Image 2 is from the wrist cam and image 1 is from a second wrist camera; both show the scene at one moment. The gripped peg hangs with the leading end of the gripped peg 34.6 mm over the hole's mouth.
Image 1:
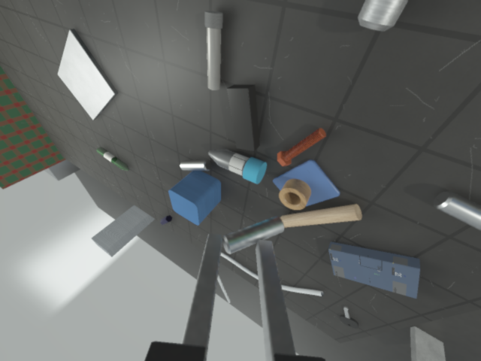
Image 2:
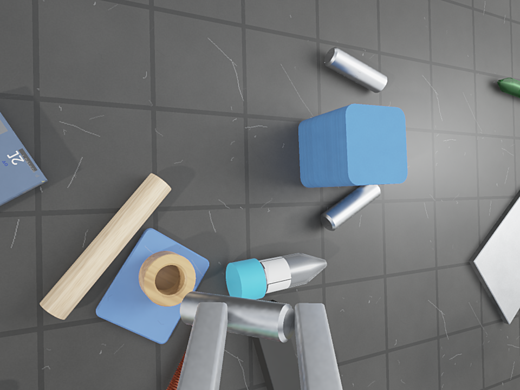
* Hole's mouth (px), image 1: (292, 199)
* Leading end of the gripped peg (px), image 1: (280, 223)
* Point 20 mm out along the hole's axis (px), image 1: (284, 214)
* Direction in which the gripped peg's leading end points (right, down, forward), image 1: [0.90, -0.24, 0.37]
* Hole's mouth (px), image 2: (170, 280)
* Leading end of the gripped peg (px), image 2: (188, 307)
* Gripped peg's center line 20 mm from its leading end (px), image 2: (227, 313)
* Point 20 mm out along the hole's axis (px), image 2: (181, 288)
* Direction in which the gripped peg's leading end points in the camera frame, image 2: [-0.87, 0.02, 0.49]
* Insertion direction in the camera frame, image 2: [-0.45, 0.02, 0.89]
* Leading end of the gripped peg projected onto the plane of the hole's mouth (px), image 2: (169, 290)
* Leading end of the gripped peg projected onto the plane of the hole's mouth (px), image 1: (294, 196)

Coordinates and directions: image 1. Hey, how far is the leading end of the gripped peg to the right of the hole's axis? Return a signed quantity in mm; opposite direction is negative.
0.7

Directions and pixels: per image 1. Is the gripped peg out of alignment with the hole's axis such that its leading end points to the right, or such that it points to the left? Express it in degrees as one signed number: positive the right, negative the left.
33

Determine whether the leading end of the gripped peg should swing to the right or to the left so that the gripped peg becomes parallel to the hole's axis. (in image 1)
Left

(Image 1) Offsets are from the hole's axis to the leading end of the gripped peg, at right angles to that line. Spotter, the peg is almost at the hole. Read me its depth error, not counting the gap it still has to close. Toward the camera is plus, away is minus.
+5.0 mm

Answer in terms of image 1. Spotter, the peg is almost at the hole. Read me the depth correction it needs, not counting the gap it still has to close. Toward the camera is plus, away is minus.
-5.0 mm

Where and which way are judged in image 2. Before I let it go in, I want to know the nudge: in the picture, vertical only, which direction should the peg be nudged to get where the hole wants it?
Up

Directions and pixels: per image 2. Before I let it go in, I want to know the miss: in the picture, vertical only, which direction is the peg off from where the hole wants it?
Down
